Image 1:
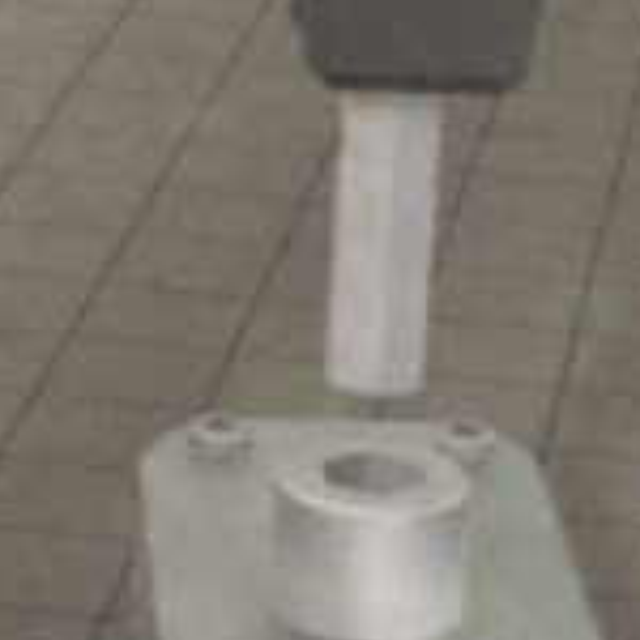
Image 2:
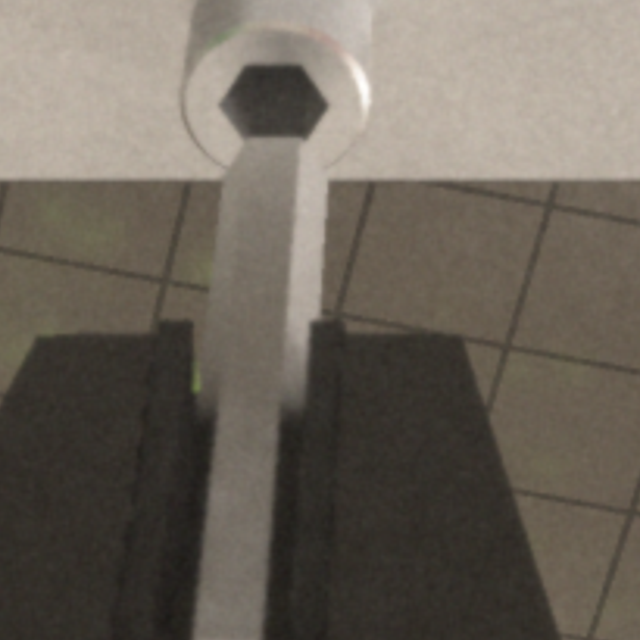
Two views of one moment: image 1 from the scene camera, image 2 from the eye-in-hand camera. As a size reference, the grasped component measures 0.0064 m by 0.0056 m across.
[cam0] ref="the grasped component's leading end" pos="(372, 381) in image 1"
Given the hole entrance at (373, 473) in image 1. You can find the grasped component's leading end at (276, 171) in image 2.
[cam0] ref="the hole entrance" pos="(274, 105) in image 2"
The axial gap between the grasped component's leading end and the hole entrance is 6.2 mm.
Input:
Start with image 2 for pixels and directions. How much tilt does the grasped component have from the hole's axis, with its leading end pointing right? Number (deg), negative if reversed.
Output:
0
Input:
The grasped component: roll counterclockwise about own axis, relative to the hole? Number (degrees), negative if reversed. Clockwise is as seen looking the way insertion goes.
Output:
0
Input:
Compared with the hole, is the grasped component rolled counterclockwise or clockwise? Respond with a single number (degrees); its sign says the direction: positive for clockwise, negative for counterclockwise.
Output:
0
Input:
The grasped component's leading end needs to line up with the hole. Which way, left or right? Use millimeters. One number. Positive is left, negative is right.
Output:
0.5
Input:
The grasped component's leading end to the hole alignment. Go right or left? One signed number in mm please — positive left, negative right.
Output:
0.5
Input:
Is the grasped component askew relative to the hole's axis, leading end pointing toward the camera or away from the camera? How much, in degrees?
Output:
0°
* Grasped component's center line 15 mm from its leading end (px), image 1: (388, 146)
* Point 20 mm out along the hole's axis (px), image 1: (394, 163)
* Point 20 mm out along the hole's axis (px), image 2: (253, 312)
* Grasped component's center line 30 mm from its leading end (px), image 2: (243, 530)
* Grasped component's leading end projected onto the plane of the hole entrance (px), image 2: (281, 112)
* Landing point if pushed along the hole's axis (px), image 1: (366, 475)
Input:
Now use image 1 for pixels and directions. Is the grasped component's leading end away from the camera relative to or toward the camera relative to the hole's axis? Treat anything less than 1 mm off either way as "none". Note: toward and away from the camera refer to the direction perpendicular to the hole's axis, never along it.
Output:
none
